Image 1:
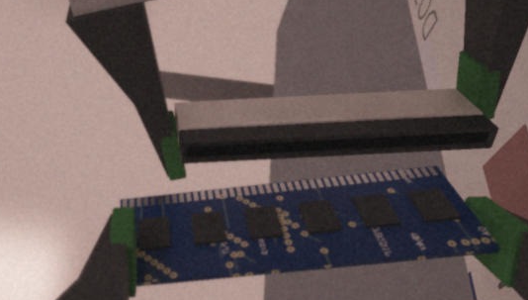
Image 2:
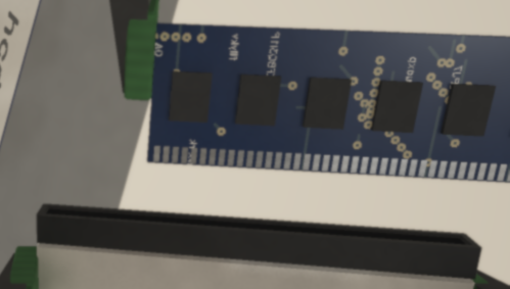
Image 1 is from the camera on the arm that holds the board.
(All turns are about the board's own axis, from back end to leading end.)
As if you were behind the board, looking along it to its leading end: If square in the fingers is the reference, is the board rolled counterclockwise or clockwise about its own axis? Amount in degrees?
Counterclockwise, 6°
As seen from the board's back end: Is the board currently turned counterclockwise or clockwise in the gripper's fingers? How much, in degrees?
Counterclockwise, 6°
